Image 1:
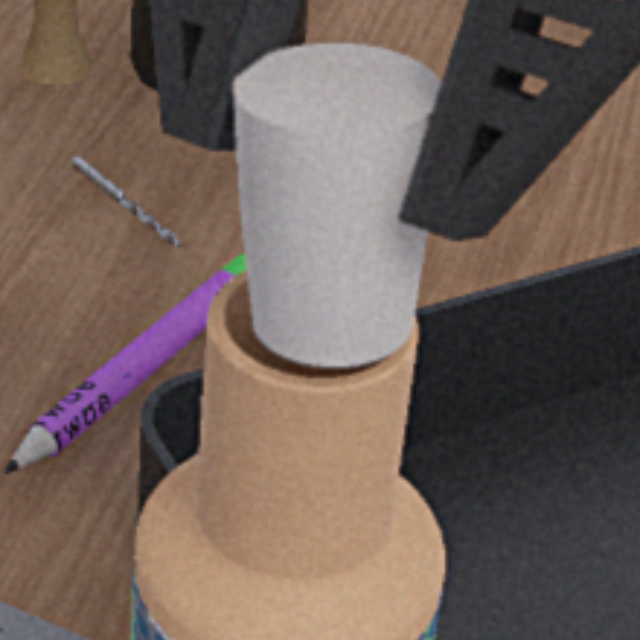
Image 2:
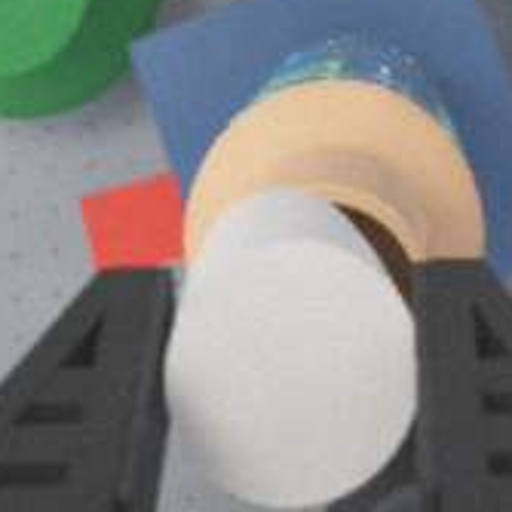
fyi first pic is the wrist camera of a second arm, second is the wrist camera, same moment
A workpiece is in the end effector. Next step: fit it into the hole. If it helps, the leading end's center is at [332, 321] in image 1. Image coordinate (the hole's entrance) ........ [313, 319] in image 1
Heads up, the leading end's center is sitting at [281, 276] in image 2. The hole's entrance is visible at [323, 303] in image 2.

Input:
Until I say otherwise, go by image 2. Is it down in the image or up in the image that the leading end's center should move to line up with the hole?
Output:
Down
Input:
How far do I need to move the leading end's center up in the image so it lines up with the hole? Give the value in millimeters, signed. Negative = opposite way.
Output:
-3.2
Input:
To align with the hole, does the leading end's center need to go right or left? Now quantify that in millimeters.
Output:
Right, 3.8 mm
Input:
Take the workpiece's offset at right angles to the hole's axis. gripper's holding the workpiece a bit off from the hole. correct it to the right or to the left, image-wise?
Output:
to the right
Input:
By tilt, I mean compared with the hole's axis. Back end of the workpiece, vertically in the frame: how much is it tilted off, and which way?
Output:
3°, down
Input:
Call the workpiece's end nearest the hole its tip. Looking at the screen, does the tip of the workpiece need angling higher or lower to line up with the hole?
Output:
Lower
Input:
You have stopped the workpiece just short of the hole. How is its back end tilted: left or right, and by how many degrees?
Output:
Right, 6°
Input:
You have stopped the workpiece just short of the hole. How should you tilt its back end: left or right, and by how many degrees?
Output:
Left, 6°
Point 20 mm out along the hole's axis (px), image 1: [329, 159]
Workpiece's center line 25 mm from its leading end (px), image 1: [337, 97]
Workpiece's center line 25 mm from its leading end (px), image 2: [293, 368]
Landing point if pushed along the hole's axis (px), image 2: [284, 267]
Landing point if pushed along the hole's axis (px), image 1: [329, 349]
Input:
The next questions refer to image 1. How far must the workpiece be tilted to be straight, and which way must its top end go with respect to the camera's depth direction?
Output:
5 degrees, top end toward the camera
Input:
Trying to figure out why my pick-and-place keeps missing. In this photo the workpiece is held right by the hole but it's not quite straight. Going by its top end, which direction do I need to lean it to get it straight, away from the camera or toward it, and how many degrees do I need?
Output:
Toward the camera, 5°
